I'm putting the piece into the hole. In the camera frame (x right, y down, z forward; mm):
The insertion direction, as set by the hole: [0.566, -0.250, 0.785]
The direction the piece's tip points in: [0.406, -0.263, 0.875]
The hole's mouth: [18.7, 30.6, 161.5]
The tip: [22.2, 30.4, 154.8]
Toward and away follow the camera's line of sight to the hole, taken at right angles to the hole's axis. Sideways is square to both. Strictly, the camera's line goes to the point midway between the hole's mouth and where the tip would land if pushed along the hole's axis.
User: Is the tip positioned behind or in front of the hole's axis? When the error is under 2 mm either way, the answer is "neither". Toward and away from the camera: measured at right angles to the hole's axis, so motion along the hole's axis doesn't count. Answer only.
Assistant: in front

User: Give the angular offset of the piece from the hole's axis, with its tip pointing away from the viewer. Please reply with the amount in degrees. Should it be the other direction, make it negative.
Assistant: 7

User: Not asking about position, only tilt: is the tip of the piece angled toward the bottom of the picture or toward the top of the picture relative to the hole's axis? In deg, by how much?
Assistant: up, 8°
